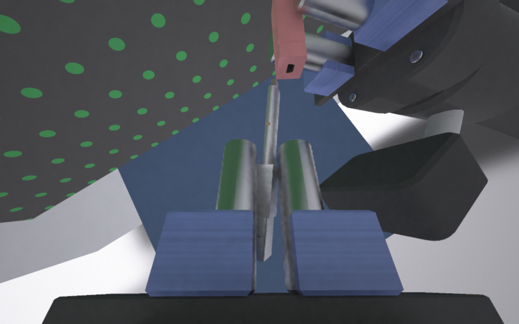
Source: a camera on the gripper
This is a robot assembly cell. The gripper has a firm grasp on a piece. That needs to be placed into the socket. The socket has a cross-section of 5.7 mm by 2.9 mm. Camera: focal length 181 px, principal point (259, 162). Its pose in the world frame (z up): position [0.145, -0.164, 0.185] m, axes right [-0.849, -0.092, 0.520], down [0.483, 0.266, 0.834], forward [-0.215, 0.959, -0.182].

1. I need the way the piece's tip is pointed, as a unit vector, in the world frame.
[-0.58, -0.09, -0.81]
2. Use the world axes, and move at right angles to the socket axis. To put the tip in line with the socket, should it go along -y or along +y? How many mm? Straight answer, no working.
5.5 mm -y
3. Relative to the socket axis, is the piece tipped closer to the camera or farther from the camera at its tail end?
Closer
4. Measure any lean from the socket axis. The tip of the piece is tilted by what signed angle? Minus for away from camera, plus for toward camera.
-2°
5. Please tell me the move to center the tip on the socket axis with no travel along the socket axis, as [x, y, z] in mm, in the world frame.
[-4.8, -5.5, 3.1]
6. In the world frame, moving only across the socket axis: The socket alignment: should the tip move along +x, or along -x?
-x
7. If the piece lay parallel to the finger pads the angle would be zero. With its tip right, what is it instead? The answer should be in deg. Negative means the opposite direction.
5
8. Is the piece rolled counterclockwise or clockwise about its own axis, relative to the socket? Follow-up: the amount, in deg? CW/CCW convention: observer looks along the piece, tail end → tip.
Can't tell exactly from this view: probably between 7 deg counterclockwise and 37 deg counterclockwise. I'd look again from closer, or from another side.
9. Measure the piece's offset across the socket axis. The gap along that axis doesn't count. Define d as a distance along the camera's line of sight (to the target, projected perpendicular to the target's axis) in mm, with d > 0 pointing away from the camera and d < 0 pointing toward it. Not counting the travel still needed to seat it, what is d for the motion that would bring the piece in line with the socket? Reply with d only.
-3.8
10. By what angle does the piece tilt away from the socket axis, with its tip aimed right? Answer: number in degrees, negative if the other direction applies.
7
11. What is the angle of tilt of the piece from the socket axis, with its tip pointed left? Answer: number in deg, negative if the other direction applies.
-7
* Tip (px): (274, 81)
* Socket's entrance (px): (290, 68)
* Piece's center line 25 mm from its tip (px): (271, 135)
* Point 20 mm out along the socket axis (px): (294, 112)
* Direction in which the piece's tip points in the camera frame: [0.08, -0.98, 0.19]
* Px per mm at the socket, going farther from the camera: 1.6
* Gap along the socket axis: 2.5 mm
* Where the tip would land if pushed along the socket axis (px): (274, 76)
